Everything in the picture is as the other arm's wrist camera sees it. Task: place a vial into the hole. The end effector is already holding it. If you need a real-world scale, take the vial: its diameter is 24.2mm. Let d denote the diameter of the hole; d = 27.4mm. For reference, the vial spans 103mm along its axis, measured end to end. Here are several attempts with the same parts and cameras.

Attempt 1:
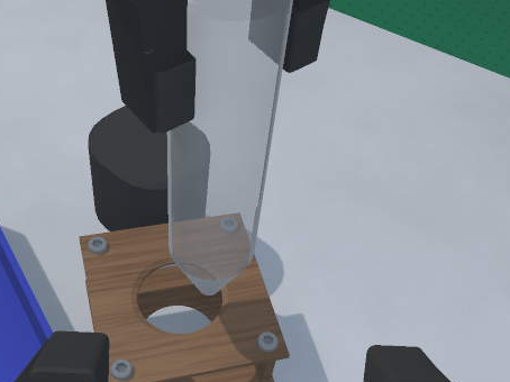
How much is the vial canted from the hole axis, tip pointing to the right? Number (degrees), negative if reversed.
+1.2
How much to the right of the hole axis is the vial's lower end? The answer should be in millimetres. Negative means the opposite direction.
+8.8
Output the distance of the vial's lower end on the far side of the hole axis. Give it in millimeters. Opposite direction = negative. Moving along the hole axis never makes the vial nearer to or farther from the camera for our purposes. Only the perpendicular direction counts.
-2.6
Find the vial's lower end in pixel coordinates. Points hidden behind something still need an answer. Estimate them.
(208, 287)
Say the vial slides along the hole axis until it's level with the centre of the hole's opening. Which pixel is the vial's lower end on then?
(207, 304)

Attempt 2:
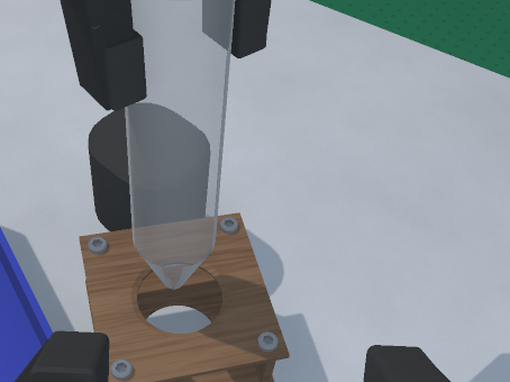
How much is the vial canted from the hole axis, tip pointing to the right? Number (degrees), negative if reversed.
+0.8
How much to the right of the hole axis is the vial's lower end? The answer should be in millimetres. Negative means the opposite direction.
-2.2
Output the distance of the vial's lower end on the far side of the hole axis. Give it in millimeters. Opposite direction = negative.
+2.4
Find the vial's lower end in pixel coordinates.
(173, 281)
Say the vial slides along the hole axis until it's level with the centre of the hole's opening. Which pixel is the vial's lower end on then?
(173, 288)

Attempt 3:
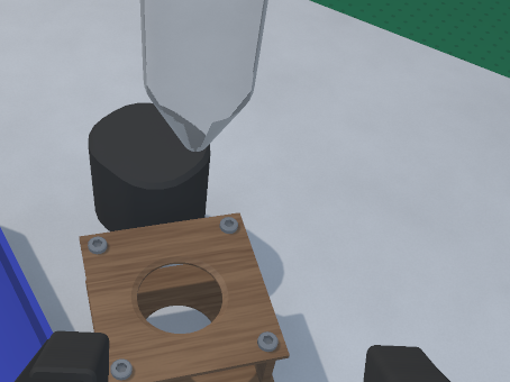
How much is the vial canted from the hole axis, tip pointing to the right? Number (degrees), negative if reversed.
+0.2
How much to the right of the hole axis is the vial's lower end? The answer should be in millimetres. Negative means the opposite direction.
+2.0
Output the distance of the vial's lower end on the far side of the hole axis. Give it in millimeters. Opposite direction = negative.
+1.6
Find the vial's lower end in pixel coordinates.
(195, 141)
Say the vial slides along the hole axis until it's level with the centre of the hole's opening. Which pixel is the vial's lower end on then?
(186, 291)
